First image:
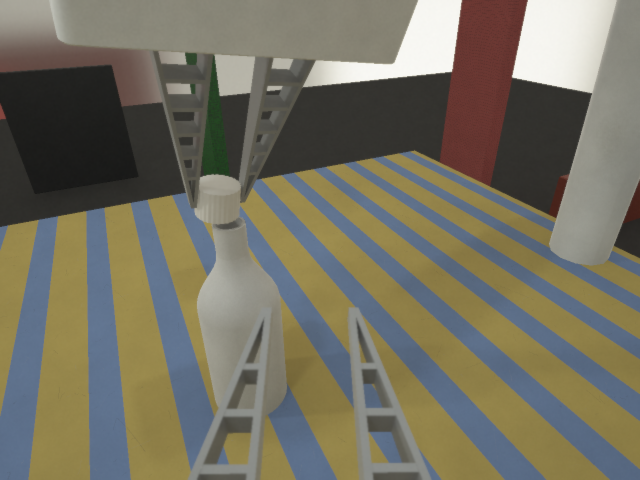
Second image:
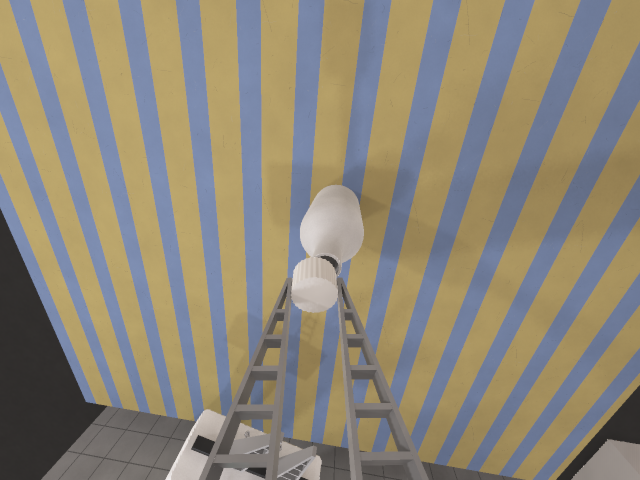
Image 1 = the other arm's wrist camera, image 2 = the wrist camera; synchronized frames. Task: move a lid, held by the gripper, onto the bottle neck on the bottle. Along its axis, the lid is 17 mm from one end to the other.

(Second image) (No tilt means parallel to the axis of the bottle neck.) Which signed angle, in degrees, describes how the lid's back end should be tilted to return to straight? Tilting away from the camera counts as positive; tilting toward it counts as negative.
-6°
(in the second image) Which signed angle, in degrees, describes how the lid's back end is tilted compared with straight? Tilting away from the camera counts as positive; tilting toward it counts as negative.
+6°
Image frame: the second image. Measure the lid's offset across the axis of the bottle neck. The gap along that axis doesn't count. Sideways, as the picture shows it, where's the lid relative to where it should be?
Too far left
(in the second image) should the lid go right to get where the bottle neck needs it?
yes
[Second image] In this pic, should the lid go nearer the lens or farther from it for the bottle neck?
Nearer
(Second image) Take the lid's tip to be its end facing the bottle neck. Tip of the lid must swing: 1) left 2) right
2
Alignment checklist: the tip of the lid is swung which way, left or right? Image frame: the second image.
left
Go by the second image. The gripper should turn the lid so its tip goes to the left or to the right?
So the tip goes to the right.
